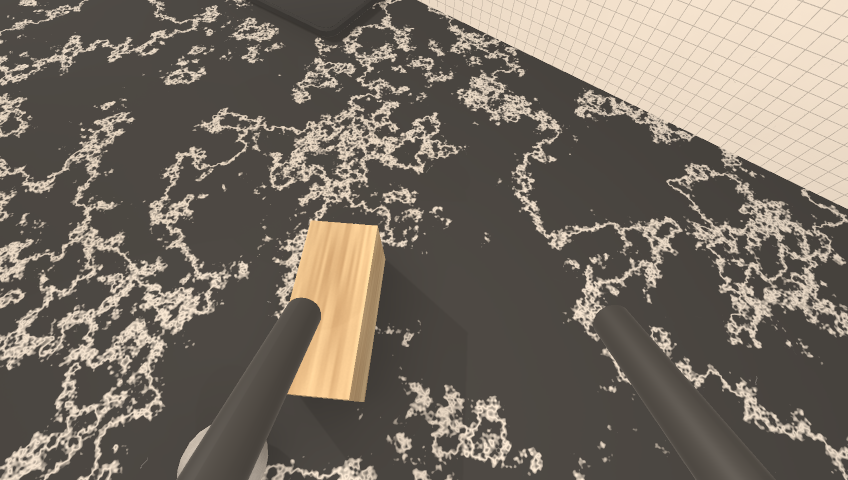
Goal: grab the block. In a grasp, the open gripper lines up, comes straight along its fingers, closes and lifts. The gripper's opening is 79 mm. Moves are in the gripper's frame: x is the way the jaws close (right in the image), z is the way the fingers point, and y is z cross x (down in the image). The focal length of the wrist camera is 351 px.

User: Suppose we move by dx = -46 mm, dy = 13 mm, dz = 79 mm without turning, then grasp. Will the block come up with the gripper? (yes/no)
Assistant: yes
